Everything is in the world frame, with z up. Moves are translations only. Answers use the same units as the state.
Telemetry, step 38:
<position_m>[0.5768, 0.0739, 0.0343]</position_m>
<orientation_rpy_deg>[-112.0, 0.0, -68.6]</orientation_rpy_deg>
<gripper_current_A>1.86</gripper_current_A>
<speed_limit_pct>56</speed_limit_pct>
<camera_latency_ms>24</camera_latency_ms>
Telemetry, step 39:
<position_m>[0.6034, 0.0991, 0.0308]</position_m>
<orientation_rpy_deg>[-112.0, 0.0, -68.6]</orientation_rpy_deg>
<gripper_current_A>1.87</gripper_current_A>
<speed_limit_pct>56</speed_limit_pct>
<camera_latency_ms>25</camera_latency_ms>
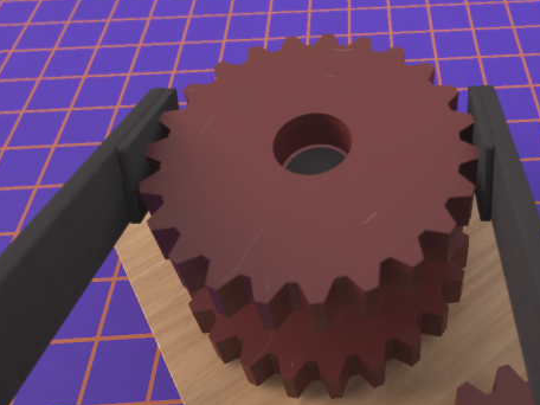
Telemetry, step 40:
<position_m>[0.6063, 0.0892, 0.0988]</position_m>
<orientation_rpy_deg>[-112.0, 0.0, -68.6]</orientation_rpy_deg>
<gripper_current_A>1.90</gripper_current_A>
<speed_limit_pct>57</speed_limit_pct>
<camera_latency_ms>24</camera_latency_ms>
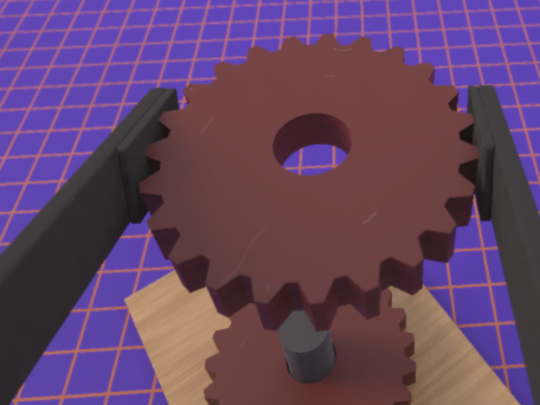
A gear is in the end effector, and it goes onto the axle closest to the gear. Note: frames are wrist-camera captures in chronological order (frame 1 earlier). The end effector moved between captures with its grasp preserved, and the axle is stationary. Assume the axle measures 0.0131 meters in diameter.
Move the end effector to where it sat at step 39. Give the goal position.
[0.6034, 0.0991, 0.0308]

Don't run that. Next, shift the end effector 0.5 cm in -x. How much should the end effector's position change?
[-0.0050, 0.0000, 0.0000]
